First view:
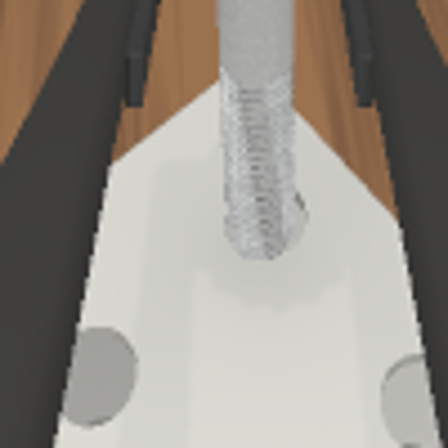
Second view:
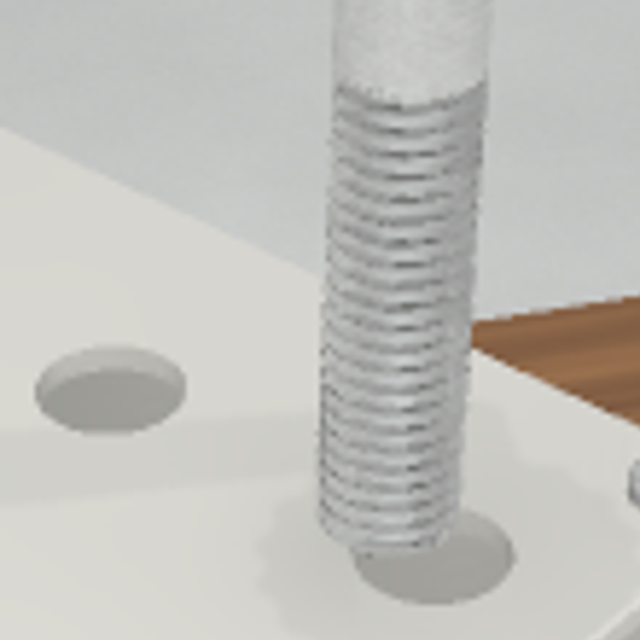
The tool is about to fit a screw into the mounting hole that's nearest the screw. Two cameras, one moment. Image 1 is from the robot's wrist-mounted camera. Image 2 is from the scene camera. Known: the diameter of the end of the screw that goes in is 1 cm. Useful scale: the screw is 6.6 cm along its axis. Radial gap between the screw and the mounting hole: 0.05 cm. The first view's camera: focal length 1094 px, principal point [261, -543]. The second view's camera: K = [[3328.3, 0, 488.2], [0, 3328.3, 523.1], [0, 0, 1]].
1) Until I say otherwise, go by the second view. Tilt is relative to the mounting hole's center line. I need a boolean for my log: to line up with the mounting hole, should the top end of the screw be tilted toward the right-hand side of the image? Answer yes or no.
no

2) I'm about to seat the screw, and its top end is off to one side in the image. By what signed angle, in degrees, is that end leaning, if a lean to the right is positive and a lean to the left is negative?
2°

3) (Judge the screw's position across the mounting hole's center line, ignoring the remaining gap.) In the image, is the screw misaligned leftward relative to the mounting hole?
Yes
